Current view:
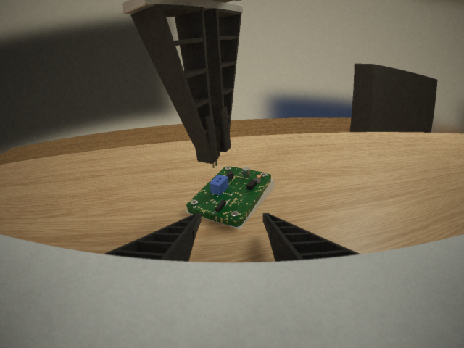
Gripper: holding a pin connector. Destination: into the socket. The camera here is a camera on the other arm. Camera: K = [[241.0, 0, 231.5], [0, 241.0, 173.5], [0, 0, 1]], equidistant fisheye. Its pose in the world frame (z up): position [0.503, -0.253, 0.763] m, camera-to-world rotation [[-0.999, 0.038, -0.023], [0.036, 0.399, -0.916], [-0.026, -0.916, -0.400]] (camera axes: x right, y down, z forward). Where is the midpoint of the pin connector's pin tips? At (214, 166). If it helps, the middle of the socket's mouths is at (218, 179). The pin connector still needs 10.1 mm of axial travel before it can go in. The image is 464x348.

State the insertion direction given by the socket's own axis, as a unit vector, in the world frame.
[-0.07, -0.13, -0.99]

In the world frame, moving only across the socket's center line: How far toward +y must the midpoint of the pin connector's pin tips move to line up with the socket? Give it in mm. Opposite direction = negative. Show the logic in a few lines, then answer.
Move to the right ≈ 1.4 mm, along [-0.99, -0.08, 0.09]
Move away from the viewer ≈ -2.3 mm, along [0.09, -0.99, 0.12]
y: 1.4 × -0.08 + -2.3 × -0.99 = 2.2 mm
=> +2.2

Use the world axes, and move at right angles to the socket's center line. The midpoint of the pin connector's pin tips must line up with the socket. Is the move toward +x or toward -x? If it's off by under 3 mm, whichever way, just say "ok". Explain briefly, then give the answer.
Move to the right ≈ 1.4 mm, along [-0.99, -0.08, 0.09]
Move away from the viewer ≈ -2.3 mm, along [0.09, -0.99, 0.12]
x: 1.4 × -0.99 + -2.3 × 0.09 = -1.6 mm
=> ok

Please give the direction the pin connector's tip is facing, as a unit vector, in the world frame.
[0.03, -0.12, -0.99]

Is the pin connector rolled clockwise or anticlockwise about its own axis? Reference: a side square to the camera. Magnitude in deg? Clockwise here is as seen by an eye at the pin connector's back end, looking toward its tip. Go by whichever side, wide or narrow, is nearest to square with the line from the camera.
Hard to tell from this view: somewhere between 64 deg clockwise and 2 deg anticlockwise. A closer look or another angle would help.

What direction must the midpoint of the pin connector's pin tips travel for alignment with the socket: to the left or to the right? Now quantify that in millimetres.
Right, 1.4 mm

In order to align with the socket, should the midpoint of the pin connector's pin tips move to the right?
Yes

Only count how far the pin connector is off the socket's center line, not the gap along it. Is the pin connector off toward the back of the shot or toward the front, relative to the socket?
Toward the back

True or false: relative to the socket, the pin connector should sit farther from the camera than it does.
False

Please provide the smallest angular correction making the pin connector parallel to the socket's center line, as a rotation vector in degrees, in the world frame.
[0, 6, -1]

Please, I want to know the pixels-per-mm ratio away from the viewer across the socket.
0.7

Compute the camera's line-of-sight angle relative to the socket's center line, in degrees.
58 deg

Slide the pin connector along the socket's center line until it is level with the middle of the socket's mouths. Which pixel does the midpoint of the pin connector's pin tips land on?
(216, 178)

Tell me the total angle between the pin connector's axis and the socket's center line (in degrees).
6 deg
